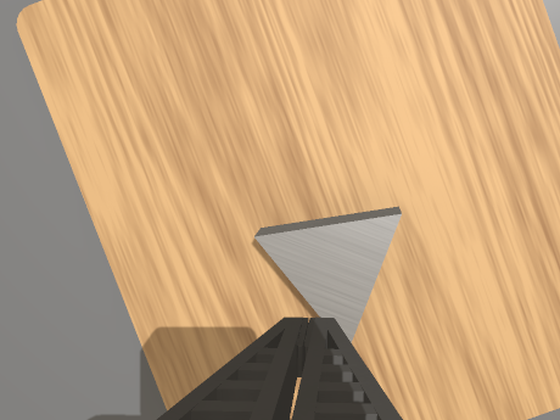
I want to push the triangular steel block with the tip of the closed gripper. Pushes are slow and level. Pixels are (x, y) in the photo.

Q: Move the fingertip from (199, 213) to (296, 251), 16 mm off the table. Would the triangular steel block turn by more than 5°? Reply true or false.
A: false
